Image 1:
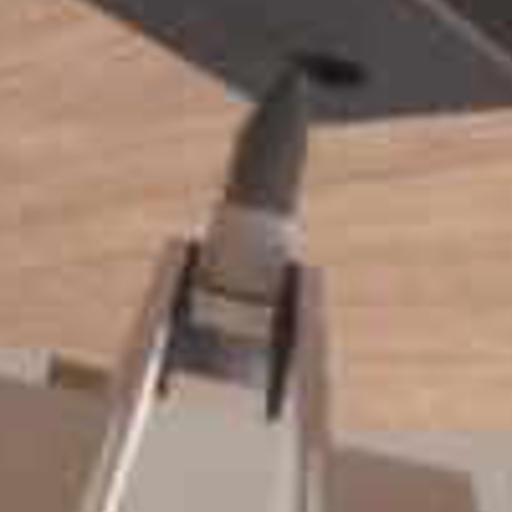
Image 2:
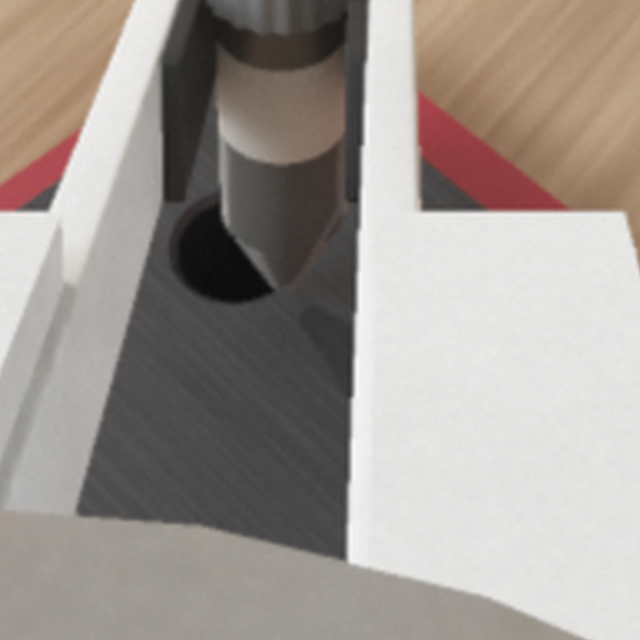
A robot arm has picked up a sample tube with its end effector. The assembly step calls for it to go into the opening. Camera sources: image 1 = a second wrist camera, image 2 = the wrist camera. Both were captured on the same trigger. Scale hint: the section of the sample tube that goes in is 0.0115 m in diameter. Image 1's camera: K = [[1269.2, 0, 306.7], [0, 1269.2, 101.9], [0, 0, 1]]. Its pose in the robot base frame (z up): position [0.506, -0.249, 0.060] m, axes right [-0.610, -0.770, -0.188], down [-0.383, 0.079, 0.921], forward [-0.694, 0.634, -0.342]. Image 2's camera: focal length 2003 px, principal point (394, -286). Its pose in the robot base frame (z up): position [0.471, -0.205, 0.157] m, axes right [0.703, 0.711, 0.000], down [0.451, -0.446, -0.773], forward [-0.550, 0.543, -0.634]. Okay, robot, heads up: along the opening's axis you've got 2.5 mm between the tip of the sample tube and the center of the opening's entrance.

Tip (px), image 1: (291, 67)
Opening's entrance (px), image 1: (323, 73)
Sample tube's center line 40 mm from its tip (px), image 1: (225, 343)
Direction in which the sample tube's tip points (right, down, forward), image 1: [0.22, -0.94, 0.26]
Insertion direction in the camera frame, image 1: [0.19, -0.92, 0.34]
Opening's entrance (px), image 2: (238, 244)
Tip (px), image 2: (285, 280)
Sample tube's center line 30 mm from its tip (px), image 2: (282, 52)
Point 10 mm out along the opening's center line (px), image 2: (233, 181)
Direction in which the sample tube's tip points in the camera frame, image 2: [-0.02, 0.82, 0.57]
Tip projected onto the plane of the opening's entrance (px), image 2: (285, 295)
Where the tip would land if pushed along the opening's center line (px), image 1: (295, 51)
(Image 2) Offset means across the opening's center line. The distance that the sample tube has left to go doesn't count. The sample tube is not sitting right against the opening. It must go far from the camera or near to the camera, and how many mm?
Far from the camera, by 6 mm.
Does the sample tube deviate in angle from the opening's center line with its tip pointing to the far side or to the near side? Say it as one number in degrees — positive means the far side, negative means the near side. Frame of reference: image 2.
-5
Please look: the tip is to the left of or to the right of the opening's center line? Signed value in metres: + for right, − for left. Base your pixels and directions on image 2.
+0.004
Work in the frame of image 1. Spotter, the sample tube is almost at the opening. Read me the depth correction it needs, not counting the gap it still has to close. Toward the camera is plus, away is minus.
-6 mm
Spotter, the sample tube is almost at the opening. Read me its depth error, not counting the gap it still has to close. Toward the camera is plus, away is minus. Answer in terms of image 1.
+6 mm
